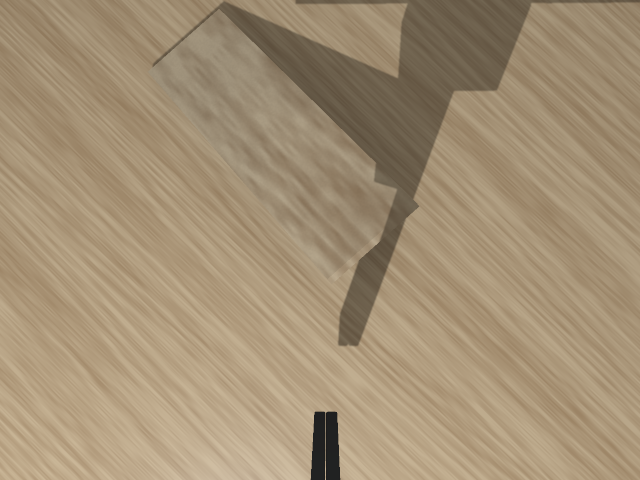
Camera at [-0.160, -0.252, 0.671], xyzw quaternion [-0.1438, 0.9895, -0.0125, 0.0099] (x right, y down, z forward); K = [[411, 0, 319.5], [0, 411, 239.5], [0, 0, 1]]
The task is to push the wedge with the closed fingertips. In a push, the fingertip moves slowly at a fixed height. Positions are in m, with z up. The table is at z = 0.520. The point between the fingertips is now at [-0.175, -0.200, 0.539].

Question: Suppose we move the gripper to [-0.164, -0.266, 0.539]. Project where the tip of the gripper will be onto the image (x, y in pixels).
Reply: [351, 214]

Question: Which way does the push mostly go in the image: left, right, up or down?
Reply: up

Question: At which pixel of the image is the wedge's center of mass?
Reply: [298, 166]

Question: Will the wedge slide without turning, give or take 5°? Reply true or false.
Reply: false
